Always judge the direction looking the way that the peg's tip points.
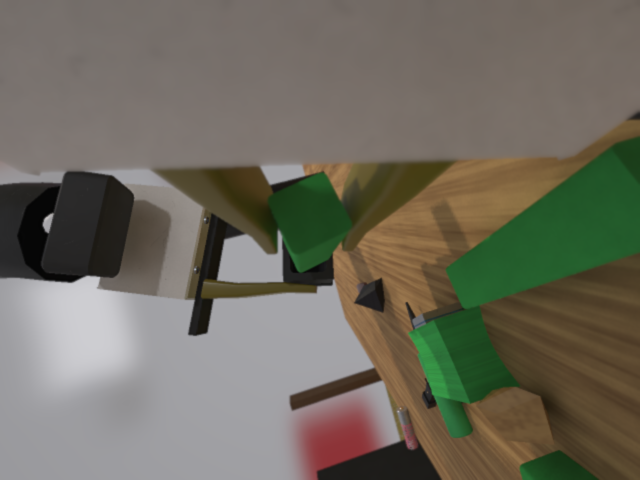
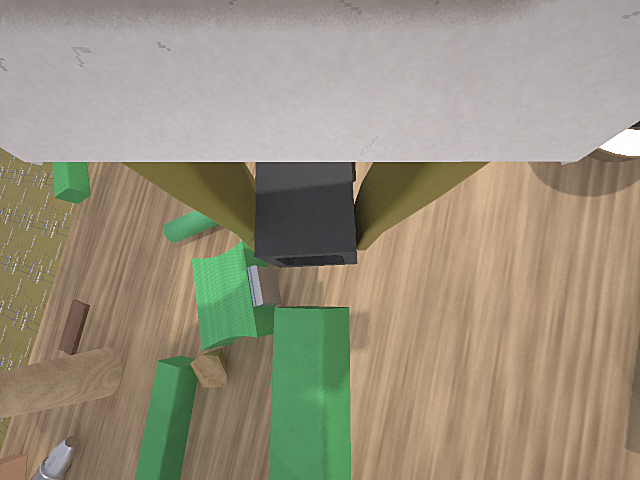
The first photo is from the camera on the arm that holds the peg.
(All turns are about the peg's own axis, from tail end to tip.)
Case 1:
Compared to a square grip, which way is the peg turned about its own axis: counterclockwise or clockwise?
Counterclockwise
